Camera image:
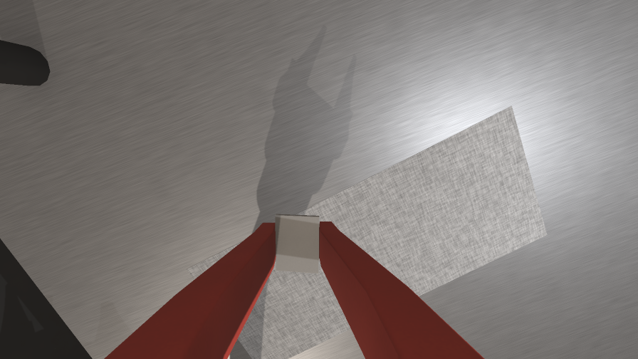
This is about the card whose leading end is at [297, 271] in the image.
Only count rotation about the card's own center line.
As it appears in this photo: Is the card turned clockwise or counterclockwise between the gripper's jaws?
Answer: Clockwise
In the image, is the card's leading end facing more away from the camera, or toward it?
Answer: Away
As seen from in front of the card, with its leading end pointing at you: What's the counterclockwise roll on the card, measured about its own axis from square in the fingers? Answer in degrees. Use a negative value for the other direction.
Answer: +10.2
